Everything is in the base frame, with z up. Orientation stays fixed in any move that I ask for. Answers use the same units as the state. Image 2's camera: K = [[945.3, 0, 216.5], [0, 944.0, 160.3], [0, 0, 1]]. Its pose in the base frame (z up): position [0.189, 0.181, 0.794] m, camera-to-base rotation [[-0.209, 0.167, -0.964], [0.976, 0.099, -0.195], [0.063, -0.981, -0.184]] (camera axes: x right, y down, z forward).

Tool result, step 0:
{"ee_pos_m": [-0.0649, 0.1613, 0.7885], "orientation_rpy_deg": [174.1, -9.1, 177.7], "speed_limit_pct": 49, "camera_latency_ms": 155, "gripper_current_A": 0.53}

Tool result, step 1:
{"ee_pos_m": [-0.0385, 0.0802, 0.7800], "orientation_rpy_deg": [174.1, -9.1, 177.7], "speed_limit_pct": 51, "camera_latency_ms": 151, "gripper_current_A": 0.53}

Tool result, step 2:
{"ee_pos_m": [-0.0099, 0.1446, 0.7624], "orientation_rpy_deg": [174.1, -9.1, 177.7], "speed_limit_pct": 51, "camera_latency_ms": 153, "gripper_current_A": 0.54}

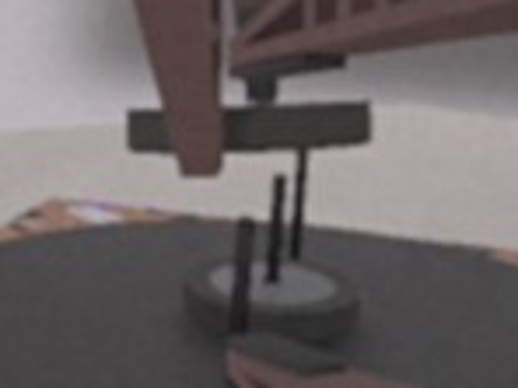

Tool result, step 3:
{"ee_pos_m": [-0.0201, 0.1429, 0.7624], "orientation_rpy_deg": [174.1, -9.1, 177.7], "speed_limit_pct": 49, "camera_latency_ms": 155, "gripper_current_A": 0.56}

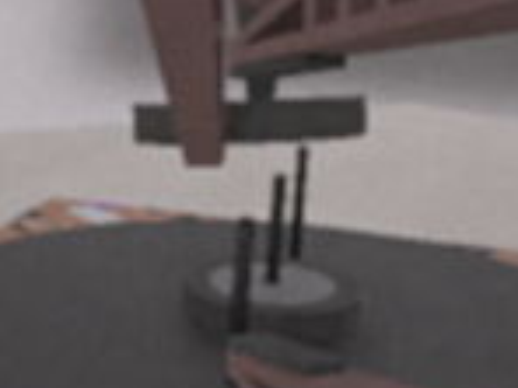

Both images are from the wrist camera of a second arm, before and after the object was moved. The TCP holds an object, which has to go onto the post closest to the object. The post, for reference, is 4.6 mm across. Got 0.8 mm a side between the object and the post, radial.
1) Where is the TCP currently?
[-0.0201, 0.1429, 0.7624]
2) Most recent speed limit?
49%
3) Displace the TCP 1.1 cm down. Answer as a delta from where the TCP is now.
[0.0000, 0.0000, -0.0110]
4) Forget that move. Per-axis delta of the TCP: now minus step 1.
[0.0184, 0.0627, -0.0176]
